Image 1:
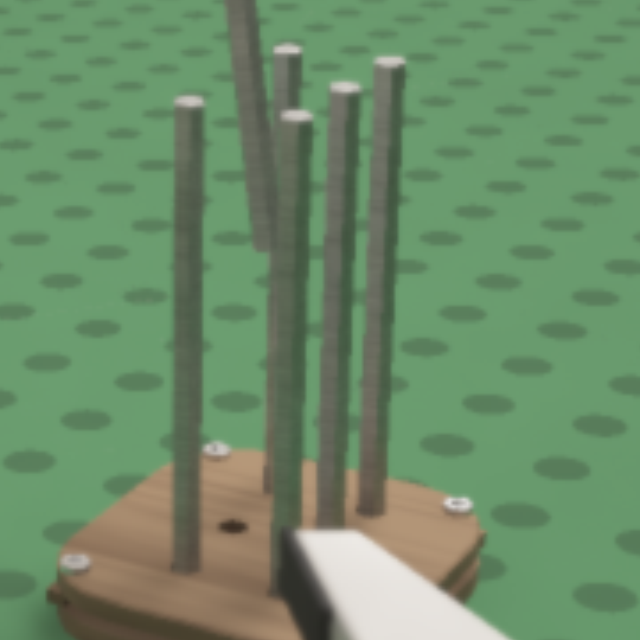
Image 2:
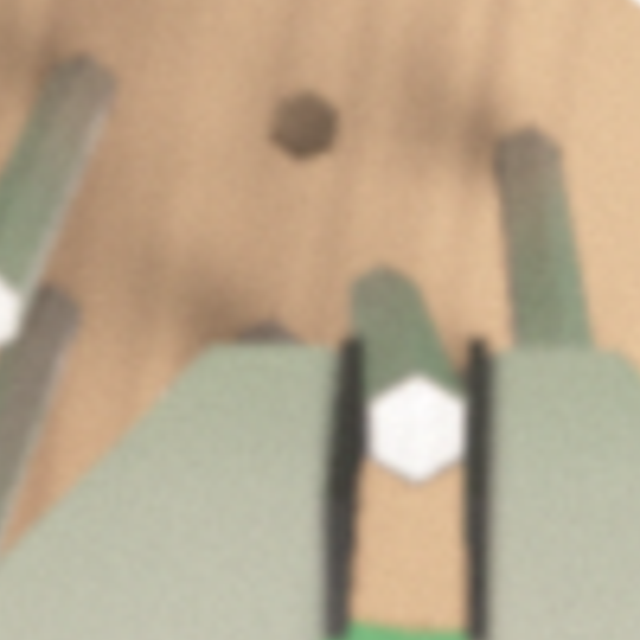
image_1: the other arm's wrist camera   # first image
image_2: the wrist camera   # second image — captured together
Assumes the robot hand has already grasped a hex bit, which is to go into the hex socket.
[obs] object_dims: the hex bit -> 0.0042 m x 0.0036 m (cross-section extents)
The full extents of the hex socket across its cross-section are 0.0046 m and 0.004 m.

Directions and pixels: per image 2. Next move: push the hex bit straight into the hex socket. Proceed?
No. Tilt the hex bit's rear end 8.0 deg down in the image, pivoting on its leading end. Turn it 9.2 deg clockwise, as seen from its rear end. Shift the hex bit 5.0 mm left and 2.6 mm up in the image. Then push it straight in.
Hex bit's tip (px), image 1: [268, 249]
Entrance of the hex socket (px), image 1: [233, 526]
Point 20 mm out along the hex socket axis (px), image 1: [235, 393]
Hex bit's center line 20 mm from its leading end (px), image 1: [251, 100]
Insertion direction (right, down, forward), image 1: [0.05, 0.92, 0.39]
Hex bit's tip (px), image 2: [382, 302]
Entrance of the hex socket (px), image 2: [304, 125]
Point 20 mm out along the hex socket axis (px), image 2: [295, 185]
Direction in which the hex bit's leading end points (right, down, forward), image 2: [-0.03, -0.01, 1.00]
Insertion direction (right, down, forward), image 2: [-0.01, -0.15, 0.99]
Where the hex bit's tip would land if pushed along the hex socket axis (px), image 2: [387, 169]
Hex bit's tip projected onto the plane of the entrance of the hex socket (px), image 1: [262, 514]
